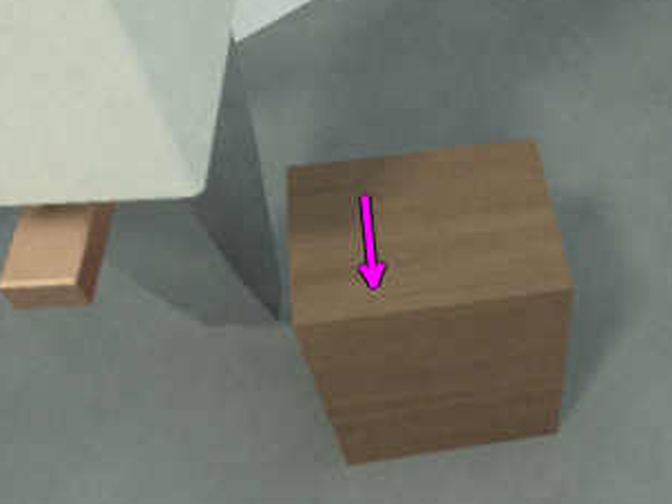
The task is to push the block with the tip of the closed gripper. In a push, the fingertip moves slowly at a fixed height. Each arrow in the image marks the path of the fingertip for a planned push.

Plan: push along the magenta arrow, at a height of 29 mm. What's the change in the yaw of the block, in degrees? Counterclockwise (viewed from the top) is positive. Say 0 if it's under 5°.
22
